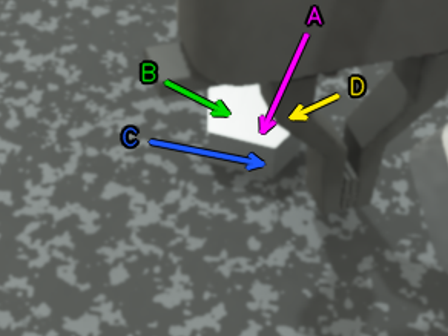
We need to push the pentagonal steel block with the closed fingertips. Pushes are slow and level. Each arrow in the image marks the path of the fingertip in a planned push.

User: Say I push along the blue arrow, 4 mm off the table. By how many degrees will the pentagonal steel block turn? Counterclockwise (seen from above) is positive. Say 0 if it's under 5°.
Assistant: 56
